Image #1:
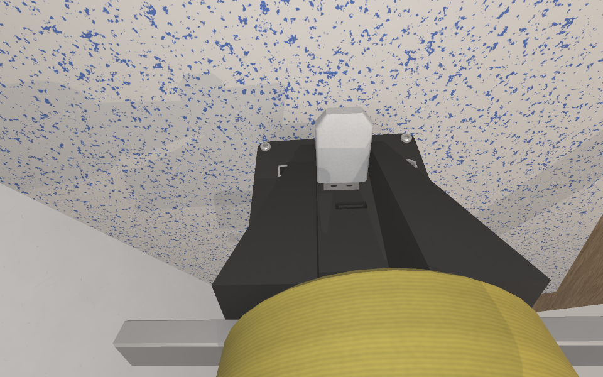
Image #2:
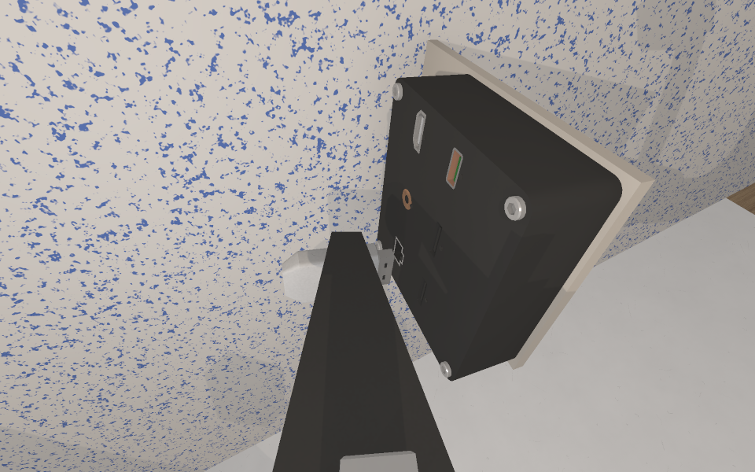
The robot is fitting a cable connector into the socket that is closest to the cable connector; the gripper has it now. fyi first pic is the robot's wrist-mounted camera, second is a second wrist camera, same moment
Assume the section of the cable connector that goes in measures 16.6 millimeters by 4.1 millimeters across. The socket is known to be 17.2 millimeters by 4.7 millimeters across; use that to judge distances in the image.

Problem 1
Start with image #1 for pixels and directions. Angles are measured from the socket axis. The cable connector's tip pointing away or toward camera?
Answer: toward
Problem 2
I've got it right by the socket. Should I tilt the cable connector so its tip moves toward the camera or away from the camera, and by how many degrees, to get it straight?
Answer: Tip away from the camera, 7.2°
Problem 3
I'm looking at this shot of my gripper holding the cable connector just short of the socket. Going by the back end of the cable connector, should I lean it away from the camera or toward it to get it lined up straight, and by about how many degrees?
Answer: Toward the camera, 7.2°
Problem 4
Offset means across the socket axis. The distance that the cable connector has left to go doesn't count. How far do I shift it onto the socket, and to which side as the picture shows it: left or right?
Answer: 5.9 mm to the right
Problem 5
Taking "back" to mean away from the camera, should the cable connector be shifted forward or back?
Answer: back
